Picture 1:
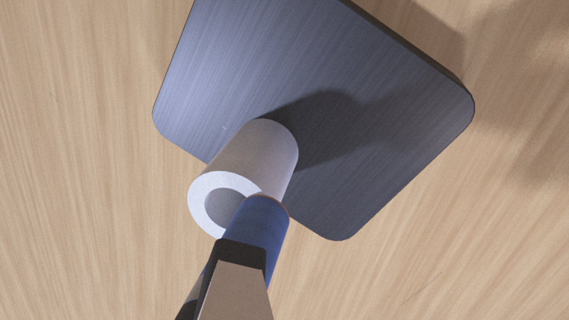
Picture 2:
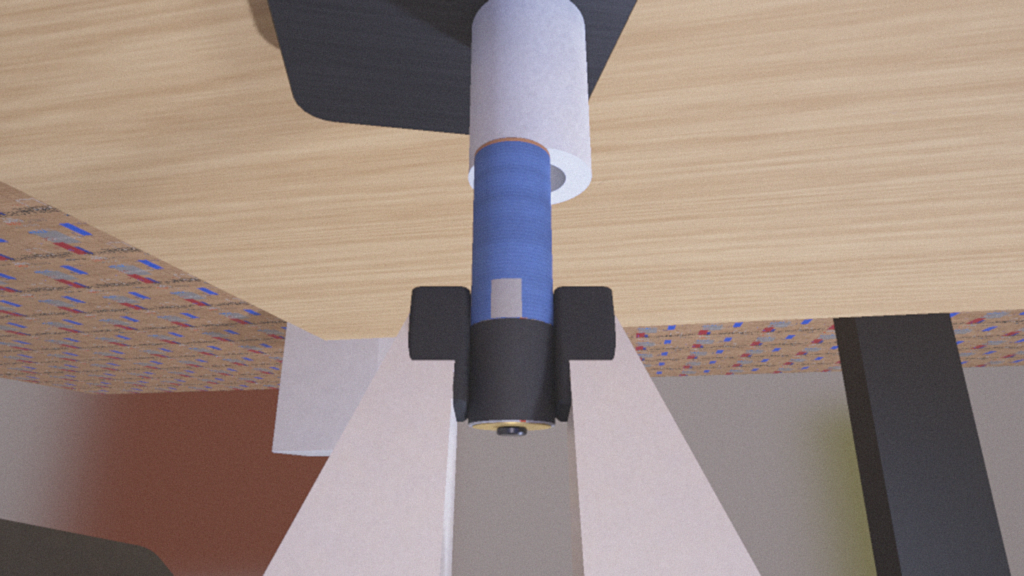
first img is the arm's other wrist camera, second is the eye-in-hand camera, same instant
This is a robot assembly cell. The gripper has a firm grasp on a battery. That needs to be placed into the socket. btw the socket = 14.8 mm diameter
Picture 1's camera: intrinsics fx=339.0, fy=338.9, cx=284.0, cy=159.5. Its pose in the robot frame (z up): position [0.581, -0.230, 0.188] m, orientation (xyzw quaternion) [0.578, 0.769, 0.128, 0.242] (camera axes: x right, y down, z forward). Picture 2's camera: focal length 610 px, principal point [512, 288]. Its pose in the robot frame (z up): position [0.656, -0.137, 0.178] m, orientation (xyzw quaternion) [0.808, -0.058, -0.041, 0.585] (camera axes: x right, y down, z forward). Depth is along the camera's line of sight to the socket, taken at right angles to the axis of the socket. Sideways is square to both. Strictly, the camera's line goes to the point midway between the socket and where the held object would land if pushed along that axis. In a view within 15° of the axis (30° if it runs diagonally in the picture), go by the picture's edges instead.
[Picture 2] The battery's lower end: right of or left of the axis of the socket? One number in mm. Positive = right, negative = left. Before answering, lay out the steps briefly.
Tip at [512, 156], socket at [529, 179]
Gap along the axis ≈ 0.2 mm
Pushed straight in, it lands at [512, 155]
Its miss has a component of 17.3 px left
Scale that way ≈ 5.11 px/mm
Offset = 17.3 / 5.11 = 3.4 mm
=> -3.4
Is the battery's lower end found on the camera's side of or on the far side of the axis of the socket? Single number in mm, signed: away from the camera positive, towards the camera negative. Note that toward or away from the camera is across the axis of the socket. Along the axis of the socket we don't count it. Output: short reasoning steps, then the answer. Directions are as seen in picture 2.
Picture 2: tip at [512, 156], socket at [529, 179]
Picture 1: tip at [264, 215], socket at [229, 210]
Let g be the gap along the axis, d the offset away from picture 2's camera, and s the offset to the right in picture 2
s ≈ -3.4 mm
In picture 2 it looks -4.4 mm out along the axis: 0.88 g + 0.47 d + 0.01 s = -4.4
In picture 1 it looks 8.9 mm across the axis (right is positive): -0.99 d + 0.15 s = 8.9
Solving: g = 0.1 mm, d = -9.5 mm
=> -9.5
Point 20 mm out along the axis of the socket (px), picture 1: [197, 263]
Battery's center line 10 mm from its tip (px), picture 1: [252, 240]
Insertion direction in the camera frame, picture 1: [0.22, -0.48, 0.85]
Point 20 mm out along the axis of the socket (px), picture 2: [530, 272]
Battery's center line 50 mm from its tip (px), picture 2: [511, 427]
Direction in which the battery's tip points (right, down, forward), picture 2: [0.00, -0.95, 0.31]
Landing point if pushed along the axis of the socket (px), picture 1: [264, 215]
